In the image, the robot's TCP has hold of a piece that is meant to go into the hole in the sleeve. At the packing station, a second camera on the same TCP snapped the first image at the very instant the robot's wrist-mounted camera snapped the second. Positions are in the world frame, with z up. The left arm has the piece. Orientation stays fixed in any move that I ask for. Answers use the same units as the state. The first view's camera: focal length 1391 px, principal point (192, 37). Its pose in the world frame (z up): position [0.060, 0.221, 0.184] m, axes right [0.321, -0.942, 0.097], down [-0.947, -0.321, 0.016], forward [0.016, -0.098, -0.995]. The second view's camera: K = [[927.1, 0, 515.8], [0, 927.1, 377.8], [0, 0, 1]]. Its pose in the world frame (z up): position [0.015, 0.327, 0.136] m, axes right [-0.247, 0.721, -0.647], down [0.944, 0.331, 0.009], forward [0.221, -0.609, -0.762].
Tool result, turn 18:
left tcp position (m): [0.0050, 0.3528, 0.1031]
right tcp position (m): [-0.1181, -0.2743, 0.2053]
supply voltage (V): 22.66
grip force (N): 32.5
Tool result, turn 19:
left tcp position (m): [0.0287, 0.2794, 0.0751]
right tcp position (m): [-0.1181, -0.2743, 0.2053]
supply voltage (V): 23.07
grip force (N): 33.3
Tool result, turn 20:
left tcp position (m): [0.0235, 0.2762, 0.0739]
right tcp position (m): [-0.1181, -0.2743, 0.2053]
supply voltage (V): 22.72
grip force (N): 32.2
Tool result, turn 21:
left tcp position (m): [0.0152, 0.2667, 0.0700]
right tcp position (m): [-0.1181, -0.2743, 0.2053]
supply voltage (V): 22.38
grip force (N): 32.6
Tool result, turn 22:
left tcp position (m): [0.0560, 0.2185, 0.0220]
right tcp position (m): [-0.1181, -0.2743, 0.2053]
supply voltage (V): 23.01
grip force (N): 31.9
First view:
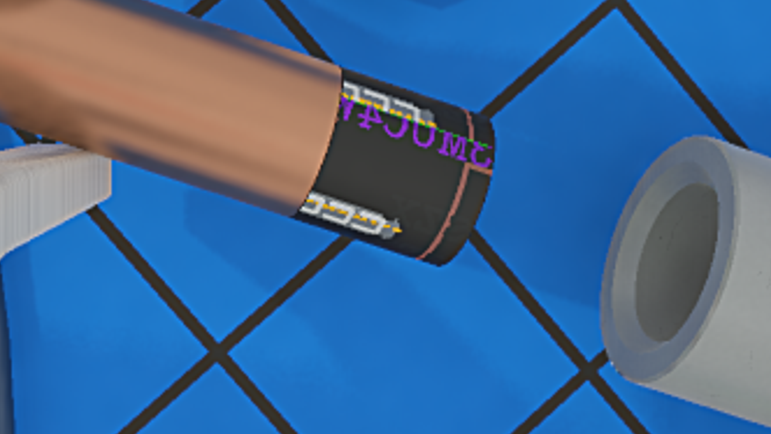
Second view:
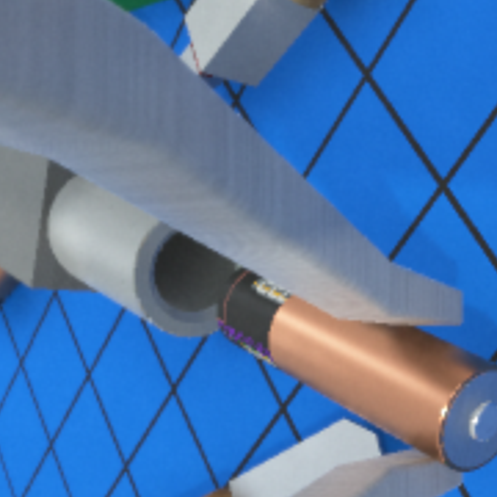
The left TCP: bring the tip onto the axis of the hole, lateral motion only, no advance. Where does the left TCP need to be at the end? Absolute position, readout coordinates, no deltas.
[0.0562, 0.2185, 0.0192]

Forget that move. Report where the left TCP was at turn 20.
[0.0235, 0.2762, 0.0739]

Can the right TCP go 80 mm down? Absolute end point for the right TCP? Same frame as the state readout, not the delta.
[-0.1181, -0.2743, 0.1253]
